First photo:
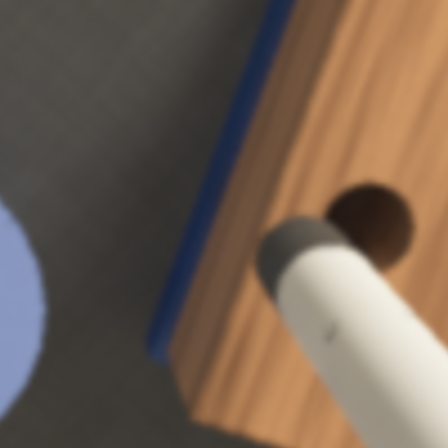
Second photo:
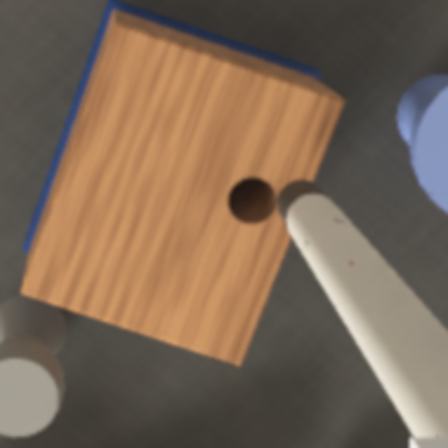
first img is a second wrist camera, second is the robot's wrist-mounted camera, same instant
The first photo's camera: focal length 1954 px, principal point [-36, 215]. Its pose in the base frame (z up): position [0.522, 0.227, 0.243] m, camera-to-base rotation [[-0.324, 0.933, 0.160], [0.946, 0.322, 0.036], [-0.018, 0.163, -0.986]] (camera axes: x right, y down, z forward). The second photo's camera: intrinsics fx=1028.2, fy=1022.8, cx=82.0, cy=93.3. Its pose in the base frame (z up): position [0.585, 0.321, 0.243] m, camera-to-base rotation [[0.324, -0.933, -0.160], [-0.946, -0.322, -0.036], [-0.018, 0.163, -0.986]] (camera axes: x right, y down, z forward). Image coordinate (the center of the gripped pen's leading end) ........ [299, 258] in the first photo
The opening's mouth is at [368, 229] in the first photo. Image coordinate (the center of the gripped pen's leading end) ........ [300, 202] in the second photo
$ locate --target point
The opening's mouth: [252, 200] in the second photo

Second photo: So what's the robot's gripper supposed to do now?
Swing the gripped pen's tail end 2° to the right and 3° toward the bottom of the picture, pivoting on its leading end. Shift the gripped pen 8.2 mm to the left and 1.8 mm toward the bottom of the picture. Then push it straight in.
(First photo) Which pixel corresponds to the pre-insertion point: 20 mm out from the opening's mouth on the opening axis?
[407, 265]
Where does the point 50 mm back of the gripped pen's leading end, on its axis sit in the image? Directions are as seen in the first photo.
[420, 416]
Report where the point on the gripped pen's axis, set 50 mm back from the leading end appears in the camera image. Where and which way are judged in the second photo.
[354, 275]
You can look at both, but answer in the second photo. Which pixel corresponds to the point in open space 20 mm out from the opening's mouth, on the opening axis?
[267, 229]
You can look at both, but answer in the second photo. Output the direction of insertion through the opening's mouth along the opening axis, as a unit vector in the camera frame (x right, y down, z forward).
[0.02, -0.16, 0.99]
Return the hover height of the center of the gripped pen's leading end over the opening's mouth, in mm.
7.4 mm
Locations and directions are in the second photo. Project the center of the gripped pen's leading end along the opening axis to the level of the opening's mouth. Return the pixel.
[293, 192]
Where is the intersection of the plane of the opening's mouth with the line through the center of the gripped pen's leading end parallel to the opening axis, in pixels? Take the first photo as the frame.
[288, 245]
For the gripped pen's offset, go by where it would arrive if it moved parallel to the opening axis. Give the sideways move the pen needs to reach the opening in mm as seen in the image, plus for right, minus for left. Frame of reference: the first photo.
+8.2 mm
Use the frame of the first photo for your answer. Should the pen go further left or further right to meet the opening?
right
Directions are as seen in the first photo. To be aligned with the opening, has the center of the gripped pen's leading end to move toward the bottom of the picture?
No
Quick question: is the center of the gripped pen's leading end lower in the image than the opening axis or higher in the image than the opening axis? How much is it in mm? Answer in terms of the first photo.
Lower, 1.8 mm
